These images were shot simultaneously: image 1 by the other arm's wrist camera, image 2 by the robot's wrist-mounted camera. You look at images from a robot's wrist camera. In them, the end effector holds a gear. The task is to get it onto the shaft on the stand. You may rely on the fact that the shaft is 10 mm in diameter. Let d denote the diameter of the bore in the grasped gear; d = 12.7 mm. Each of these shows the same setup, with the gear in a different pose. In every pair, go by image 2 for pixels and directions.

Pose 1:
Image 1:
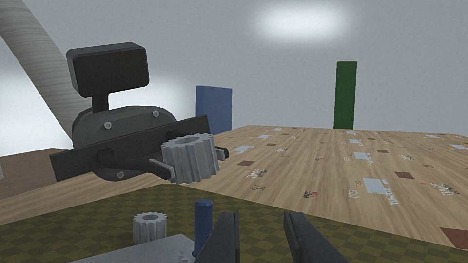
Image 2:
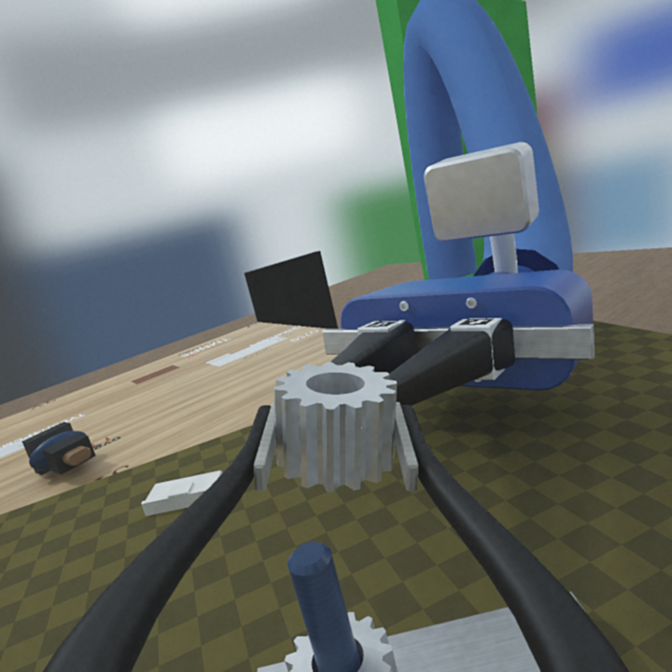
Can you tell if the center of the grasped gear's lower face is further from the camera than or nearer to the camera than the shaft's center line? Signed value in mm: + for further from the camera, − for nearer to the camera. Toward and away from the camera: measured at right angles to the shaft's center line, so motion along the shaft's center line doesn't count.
6.0
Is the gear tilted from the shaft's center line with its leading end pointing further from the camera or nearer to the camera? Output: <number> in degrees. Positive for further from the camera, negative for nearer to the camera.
3
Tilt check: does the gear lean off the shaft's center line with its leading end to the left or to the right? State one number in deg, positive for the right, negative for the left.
-12
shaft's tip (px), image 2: (308, 553)
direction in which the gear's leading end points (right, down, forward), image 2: [0.00, 0.96, 0.29]

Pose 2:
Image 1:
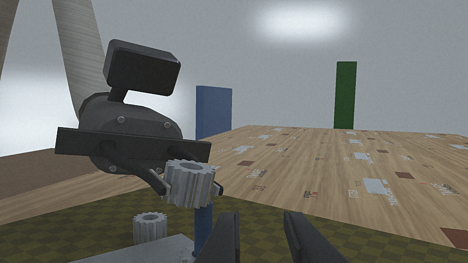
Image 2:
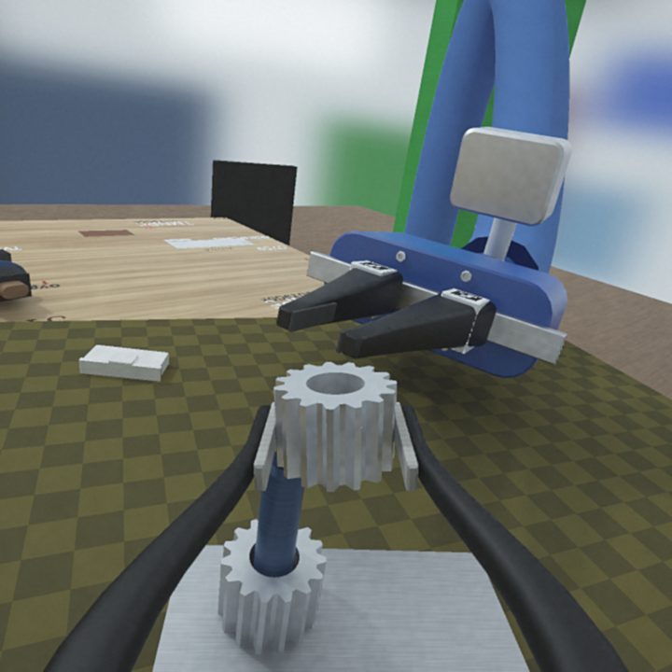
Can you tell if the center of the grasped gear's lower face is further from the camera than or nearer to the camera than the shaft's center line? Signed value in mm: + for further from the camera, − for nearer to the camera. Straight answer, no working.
0.0
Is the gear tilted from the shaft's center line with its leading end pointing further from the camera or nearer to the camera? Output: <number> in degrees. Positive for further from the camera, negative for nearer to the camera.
-7
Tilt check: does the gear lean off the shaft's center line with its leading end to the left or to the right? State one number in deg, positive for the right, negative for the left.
8
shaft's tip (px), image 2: (286, 459)
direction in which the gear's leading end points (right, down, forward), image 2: [0.00, 0.96, 0.29]
